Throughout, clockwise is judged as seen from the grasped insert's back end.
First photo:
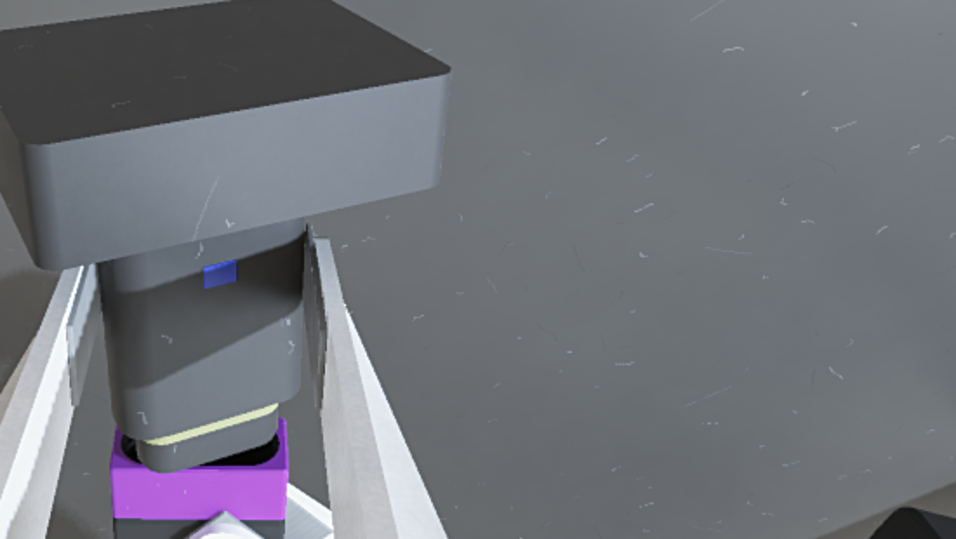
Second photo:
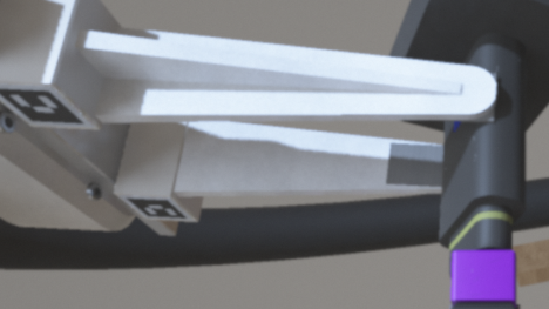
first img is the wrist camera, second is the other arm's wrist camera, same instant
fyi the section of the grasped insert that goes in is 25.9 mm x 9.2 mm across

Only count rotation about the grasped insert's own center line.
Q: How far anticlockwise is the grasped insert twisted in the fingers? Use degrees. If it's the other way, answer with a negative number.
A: 23.6
